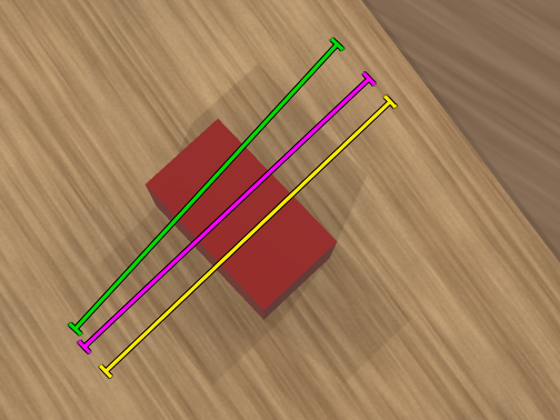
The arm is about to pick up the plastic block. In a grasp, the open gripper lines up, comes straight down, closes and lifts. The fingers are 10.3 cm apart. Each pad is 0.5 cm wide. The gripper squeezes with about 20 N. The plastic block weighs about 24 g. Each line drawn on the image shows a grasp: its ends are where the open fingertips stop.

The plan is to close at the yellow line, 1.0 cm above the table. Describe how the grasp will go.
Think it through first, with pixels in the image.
Open fingertips: (105, 371) and (390, 101)
Way in: clear.
The fingers overlap it by 1.5 cm from their tips.
Width at the pads: 2.4 cm
Once gripped, the pads press on it head-on.
Weight: about 24 g
Center of mass: (241, 222), 0.3 cm horizontally from the middle of where it's gripped
The pads can hold that.
Answer: It's held firmly, and lifts cleanly.
